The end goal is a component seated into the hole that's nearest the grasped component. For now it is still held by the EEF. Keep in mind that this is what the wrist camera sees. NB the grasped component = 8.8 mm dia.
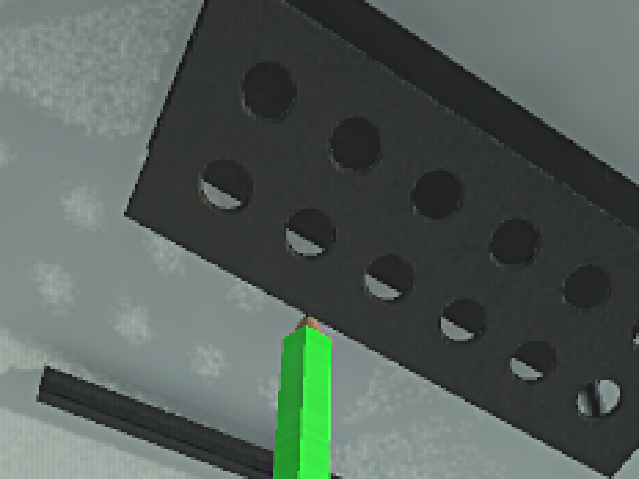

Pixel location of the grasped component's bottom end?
x=308, y=315

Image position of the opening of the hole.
x=309, y=234

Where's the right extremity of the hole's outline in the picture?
x=332, y=236

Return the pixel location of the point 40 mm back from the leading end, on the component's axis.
x=303, y=442

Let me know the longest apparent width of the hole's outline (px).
49 px

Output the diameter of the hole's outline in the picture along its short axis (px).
47 px

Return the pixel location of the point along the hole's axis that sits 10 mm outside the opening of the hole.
x=308, y=256

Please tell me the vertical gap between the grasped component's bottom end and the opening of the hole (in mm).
41.7 mm

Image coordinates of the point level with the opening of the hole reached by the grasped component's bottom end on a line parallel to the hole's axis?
x=312, y=217

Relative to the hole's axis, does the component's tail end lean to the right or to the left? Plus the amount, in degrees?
0°

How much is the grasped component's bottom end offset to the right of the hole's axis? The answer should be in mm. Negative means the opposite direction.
0.4

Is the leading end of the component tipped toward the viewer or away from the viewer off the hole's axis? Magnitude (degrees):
0°

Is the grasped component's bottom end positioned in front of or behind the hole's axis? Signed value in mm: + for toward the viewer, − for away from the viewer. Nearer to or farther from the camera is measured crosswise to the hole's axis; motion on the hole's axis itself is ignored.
3.3
